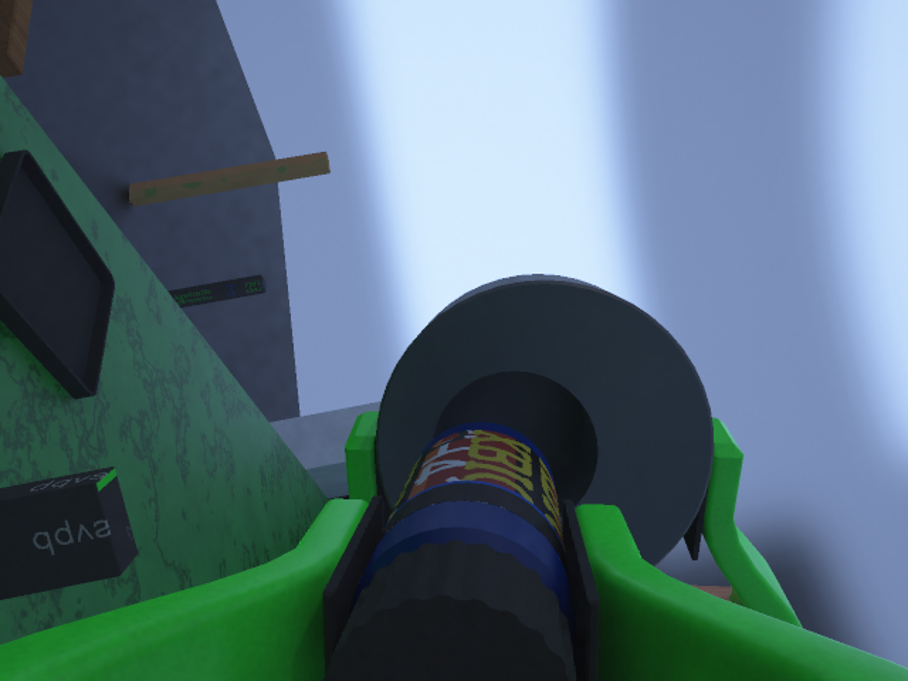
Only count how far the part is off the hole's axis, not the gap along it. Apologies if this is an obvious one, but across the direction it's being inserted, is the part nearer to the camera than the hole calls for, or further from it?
further
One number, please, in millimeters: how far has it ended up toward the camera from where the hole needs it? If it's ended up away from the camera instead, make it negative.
-1.9 mm
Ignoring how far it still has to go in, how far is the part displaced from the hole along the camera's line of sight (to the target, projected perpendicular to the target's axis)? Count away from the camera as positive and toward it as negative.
+1.9 mm
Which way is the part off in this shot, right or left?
It's off to the left.
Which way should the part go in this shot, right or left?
It should go right.
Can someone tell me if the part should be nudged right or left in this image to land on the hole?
It should be nudged right.
